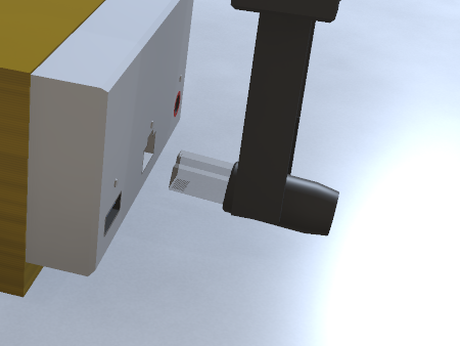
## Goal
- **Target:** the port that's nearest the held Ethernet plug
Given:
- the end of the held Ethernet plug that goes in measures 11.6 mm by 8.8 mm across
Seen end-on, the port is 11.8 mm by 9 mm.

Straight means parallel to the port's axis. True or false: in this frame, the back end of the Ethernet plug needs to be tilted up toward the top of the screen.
True

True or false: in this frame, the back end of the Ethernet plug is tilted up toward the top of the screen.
False

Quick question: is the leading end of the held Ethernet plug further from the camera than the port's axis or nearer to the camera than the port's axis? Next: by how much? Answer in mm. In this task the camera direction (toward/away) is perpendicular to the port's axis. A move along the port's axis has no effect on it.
further, 2 mm

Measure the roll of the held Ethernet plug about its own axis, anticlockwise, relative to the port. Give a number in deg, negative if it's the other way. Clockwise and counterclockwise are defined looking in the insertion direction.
-9

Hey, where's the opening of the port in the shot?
(148, 152)

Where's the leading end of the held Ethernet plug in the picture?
(175, 171)

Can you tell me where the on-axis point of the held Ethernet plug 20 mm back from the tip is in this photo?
(247, 190)

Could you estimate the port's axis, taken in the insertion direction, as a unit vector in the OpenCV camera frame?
[-0.96, -0.20, 0.19]

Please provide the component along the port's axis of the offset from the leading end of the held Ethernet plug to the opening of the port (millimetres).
8 mm
